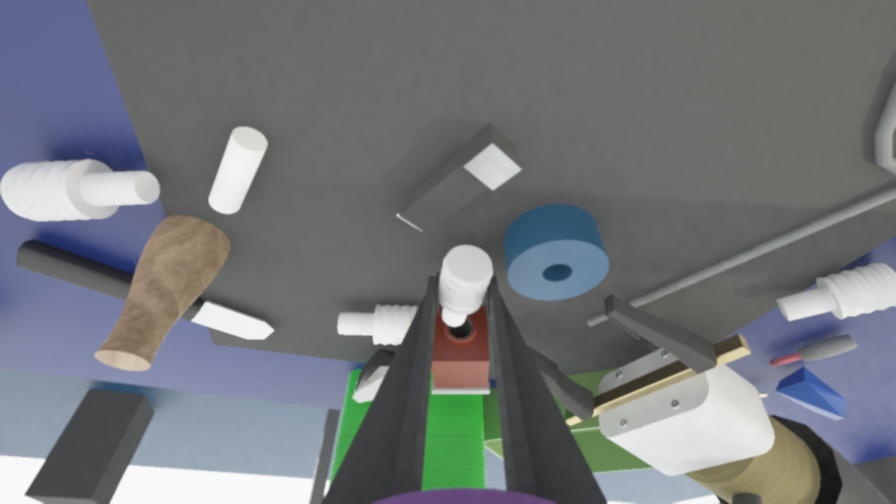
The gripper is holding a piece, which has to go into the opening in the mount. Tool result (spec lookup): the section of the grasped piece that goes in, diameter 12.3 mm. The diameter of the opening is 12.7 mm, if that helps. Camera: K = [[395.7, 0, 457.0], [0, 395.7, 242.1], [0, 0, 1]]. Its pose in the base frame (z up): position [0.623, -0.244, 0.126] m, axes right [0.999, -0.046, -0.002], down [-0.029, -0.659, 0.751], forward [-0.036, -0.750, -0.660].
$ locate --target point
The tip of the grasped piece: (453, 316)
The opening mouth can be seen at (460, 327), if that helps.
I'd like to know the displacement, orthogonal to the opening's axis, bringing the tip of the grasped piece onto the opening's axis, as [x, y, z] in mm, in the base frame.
[3.6, -0.1, 0.2]
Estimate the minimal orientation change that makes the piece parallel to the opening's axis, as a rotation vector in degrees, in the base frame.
[0, 0, 10]
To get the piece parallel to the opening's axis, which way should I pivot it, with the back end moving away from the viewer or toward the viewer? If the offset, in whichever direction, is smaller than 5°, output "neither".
neither
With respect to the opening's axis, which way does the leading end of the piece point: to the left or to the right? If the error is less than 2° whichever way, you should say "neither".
left
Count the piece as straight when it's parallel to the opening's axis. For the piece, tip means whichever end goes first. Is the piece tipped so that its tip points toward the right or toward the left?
Its tip points toward the left.
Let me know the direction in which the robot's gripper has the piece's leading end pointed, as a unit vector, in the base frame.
[-0.20, -0.98, 0.00]
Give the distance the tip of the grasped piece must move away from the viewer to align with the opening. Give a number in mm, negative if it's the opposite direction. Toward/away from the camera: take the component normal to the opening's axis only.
-0.3
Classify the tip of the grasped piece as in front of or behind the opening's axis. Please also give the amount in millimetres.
0.3 mm behind
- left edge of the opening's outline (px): (449, 327)
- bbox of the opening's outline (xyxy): [449, 317, 472, 337]
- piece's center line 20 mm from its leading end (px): (459, 295)
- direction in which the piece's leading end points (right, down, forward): [-0.16, 0.65, 0.74]
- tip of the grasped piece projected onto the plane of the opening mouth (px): (454, 326)
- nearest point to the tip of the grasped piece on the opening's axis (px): (460, 316)
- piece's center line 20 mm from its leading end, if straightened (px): (452, 295)
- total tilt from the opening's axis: 10°
